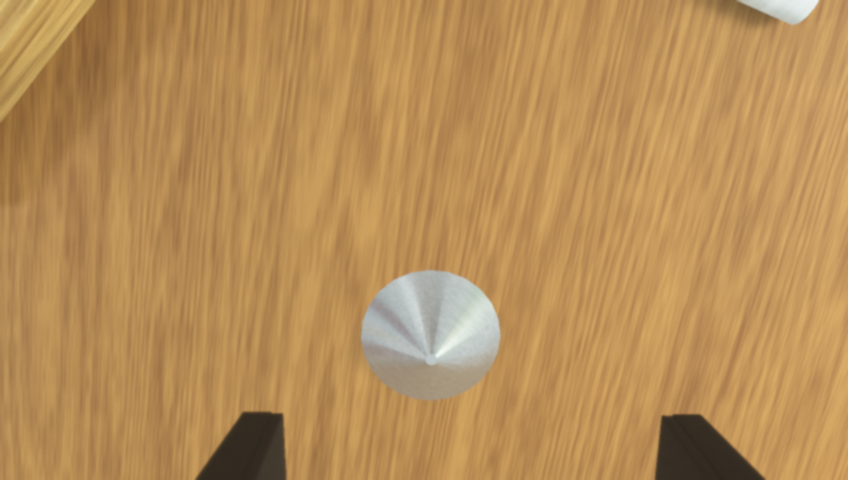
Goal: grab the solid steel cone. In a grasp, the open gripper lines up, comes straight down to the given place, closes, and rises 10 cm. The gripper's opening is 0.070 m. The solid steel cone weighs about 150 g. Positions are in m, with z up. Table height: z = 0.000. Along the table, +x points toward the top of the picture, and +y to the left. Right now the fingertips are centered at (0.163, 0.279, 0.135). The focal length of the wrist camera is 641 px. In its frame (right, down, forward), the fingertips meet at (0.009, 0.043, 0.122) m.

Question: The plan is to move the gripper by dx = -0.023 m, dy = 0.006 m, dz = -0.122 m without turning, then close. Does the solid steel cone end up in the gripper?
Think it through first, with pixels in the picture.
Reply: Open fingertips: (337, 335) and (520, 336)
Their height above the table: 0.014 m
Way in: clear.
The fingers overlap it by 0.008 m from their tips.
They meet a corner or a slope.
That's too steep for friction to hold.
Answer: No
